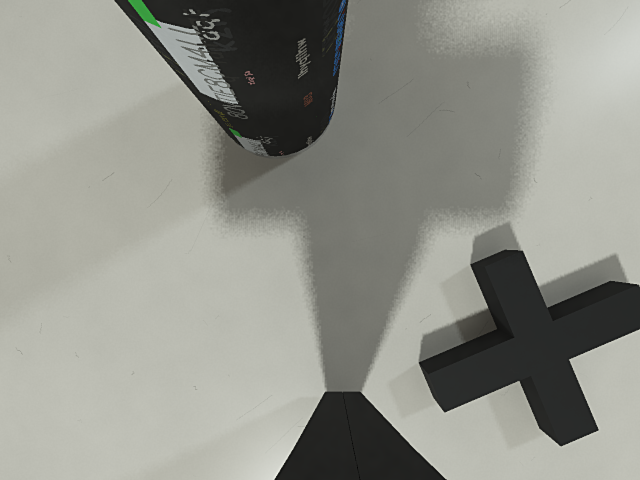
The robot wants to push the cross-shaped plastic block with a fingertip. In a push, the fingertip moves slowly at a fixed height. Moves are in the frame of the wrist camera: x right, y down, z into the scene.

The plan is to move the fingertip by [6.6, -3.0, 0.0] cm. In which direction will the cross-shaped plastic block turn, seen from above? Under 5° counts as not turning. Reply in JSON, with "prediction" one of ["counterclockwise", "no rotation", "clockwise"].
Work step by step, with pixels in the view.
The push goes from [342, 408] to [499, 337].
In the view, it goes mostly right.
The center of mass is at [531, 343].
The push's line passes above the center of mass.
Pushing right, above the center of mass, turns it clockwise.
Answer: {"prediction": "clockwise"}

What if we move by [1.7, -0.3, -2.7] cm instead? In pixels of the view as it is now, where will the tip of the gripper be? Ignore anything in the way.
[397, 435]
